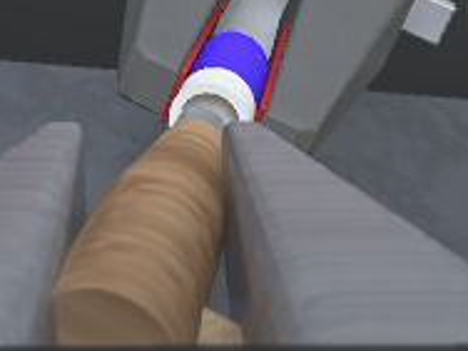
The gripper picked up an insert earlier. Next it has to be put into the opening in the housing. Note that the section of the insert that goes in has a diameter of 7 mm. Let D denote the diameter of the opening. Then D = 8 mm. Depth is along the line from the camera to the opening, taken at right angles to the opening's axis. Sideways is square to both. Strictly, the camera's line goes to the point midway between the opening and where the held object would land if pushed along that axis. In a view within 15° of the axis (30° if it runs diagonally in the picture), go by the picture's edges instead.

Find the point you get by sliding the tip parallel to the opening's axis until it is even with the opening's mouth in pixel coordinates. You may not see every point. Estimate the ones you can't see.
[215, 100]
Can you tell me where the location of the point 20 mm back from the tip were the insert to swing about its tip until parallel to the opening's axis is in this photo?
[166, 214]
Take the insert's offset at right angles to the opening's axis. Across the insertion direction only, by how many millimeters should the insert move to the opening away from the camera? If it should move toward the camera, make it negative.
+3.2 mm
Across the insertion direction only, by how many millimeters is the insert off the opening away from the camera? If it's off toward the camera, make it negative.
-3.2 mm
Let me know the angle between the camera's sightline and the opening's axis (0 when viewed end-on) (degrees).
24
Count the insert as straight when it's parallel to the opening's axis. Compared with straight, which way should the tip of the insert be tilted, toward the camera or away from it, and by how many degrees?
Toward the camera, 3°
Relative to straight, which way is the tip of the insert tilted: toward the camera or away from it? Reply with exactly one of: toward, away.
away
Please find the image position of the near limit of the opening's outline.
[220, 96]
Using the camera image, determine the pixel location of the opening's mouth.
[209, 122]
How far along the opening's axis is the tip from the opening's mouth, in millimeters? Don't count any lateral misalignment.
11.3 mm
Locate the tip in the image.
[200, 134]
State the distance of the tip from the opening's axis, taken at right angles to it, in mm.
3.2
